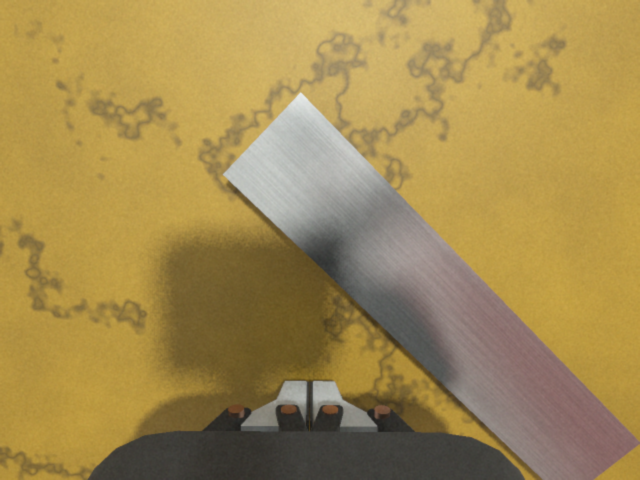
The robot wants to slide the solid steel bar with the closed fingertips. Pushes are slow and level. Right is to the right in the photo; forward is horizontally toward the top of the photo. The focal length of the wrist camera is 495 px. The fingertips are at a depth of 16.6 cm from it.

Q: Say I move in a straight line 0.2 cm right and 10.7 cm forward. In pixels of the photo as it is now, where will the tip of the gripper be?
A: (313, 75)

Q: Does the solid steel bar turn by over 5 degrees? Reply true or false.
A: true

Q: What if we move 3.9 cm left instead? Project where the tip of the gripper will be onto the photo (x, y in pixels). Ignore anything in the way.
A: (193, 410)

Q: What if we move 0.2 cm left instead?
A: (302, 409)

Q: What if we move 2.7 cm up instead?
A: (308, 462)

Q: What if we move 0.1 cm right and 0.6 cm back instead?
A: (313, 423)
